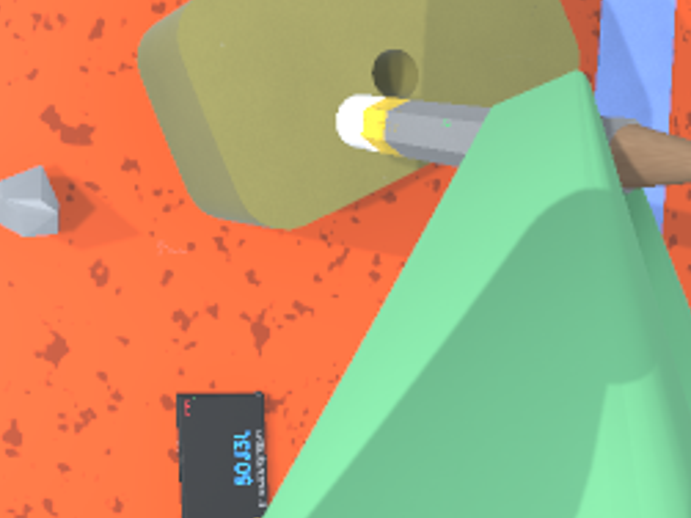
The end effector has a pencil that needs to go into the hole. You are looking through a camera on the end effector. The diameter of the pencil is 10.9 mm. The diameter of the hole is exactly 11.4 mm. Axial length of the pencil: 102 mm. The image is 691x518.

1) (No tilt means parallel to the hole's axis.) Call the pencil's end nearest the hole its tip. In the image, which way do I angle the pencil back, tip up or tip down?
Tip down

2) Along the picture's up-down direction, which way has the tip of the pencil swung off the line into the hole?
Upward

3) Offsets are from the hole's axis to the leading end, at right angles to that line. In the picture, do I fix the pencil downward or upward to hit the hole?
Fix it upward in the picture.

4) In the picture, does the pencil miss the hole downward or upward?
It misses downward in the picture.

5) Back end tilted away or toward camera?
away

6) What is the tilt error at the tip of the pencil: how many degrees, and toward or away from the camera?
4° toward the camera

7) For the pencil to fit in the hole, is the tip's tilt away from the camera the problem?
No

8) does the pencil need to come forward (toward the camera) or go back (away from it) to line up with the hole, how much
back, 15.9 mm

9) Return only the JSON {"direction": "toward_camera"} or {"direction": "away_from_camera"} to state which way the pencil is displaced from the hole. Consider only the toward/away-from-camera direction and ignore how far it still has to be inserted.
{"direction": "toward_camera"}

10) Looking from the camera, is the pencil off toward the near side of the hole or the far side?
Near side
